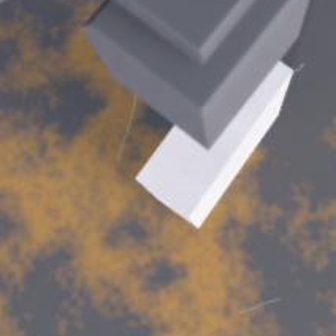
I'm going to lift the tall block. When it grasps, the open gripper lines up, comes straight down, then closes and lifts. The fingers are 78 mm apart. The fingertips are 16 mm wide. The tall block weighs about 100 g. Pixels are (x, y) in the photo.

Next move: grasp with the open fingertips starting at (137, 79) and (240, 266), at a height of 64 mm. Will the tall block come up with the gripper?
Yes.
